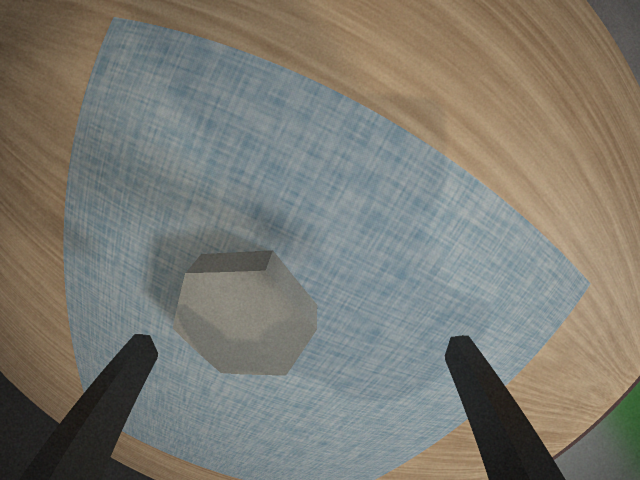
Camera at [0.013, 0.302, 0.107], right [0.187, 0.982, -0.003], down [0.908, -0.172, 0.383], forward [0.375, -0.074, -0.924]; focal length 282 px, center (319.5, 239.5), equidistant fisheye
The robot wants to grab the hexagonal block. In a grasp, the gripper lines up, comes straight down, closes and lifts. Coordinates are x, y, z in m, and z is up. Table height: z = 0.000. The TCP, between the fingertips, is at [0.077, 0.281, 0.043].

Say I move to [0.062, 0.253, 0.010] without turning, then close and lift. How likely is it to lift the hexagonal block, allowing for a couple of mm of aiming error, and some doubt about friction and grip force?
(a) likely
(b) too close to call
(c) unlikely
b

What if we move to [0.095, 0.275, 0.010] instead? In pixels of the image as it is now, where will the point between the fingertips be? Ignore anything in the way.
[294, 334]

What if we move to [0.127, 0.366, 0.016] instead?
[481, 351]

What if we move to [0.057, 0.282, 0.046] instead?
[279, 315]

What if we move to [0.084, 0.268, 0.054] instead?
[255, 397]

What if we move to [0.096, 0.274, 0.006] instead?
[295, 328]

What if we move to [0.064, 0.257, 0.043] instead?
[212, 333]

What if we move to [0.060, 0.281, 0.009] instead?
[290, 263]
